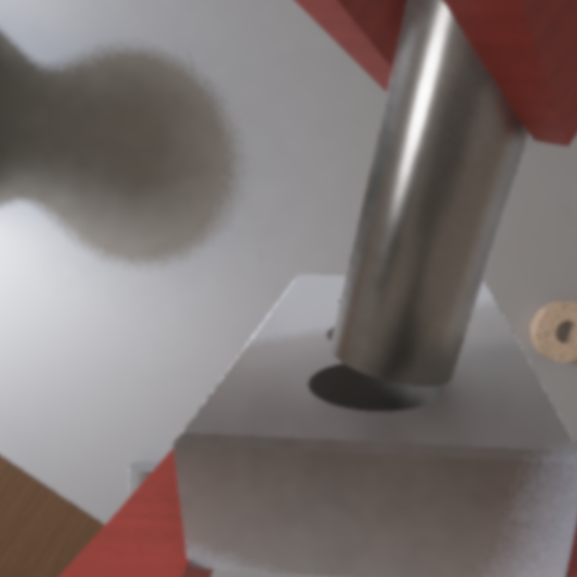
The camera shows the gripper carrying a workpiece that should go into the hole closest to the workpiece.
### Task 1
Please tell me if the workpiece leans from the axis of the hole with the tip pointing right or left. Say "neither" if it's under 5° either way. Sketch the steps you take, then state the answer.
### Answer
Tip at [391, 360]
30 mm back along its center line: [467, 79]
If it were straight, that would be at [404, 70]
The difference has a component of 64.1 px right
At about 10.25 px/mm, that's 64.1 / 10.25 = 6.3 mm
Its tail end leans asin(6.3 / 30) = 12° that way, so its tip points left
Final answer: left

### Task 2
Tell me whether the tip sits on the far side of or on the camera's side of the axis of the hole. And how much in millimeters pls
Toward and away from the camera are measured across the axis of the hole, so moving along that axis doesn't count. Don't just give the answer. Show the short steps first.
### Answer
Tip at [391, 360], hole at [375, 383]
Gap along the axis ≈ 2.5 mm
Pushed straight in, it lands at [390, 379]
Its miss has a component of 4.5 px away from the camera
Scale that way ≈ 3.1 px/mm
Offset = 4.5 / 3.1 = 1.5 mm
Final answer: far side, 1.5 mm
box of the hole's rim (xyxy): [308, 360, 442, 411]
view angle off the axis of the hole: 68°
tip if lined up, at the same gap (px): [375, 363]
